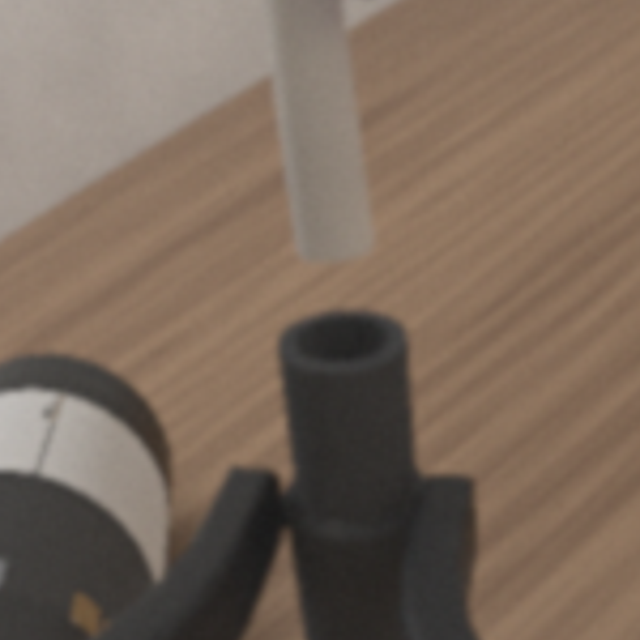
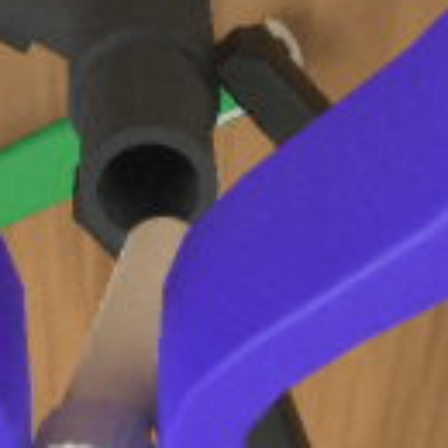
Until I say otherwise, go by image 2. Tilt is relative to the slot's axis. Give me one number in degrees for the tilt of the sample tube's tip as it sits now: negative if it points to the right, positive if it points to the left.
-11.2°
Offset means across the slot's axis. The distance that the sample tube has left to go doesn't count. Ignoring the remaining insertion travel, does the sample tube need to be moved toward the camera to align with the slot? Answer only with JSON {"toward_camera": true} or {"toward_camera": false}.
{"toward_camera": true}
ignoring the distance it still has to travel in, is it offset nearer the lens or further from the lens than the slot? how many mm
further from the lens, 0.8 mm
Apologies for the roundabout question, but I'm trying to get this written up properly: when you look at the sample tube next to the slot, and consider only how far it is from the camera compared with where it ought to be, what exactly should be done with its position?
Move it closer to the camera
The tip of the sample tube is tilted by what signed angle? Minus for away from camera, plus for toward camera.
-3.9°
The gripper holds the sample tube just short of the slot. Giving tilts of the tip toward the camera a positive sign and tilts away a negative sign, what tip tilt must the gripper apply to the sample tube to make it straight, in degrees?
+3.9°
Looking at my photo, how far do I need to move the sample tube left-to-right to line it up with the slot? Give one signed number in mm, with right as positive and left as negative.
-1.4 mm
